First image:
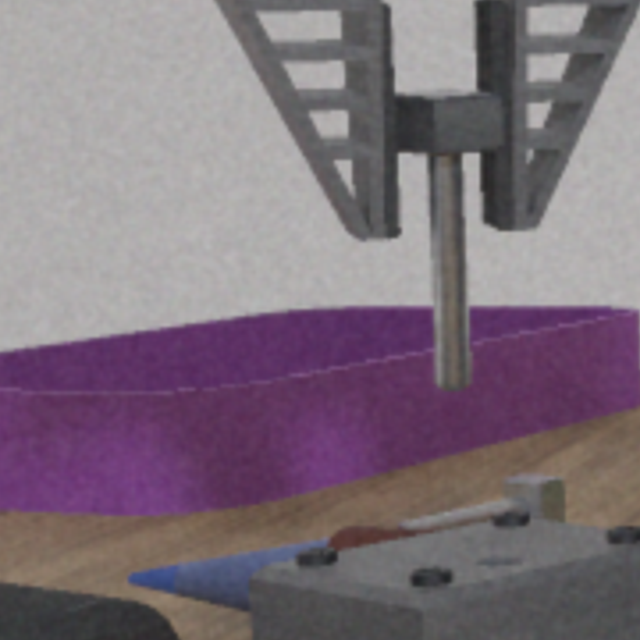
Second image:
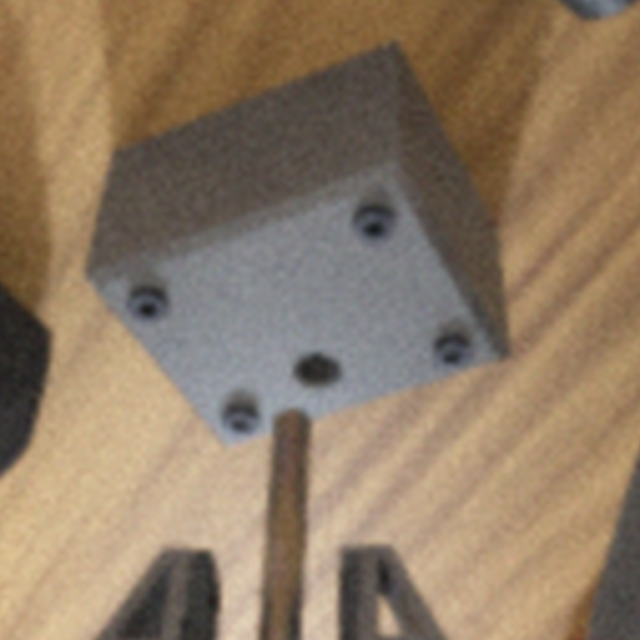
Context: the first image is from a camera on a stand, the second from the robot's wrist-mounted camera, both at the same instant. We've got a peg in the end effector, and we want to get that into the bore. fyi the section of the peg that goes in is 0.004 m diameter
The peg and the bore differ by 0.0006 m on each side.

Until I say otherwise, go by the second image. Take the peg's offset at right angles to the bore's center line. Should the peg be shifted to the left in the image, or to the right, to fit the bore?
It should be shifted to the right.

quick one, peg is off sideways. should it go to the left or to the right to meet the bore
to the right

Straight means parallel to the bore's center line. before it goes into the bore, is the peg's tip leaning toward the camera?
yes

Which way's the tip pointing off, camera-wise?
Toward the camera.

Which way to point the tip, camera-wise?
Away from the camera.

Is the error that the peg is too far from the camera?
No

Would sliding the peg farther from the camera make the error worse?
No
